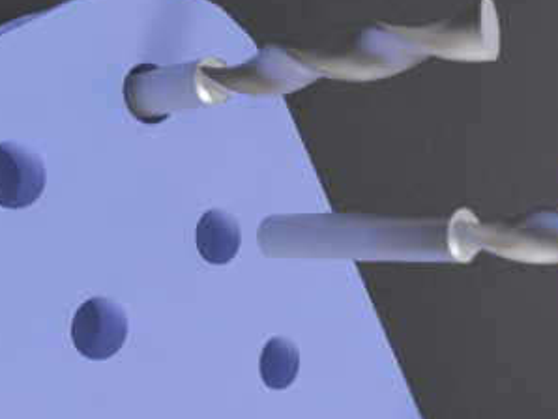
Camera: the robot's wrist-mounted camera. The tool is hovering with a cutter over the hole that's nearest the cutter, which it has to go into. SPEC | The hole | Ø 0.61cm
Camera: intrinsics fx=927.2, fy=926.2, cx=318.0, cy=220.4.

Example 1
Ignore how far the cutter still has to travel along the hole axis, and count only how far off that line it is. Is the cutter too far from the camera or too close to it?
Too far from the camera, by 0.7 mm.

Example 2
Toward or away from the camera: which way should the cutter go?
Toward the camera

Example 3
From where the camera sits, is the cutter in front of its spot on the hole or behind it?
behind
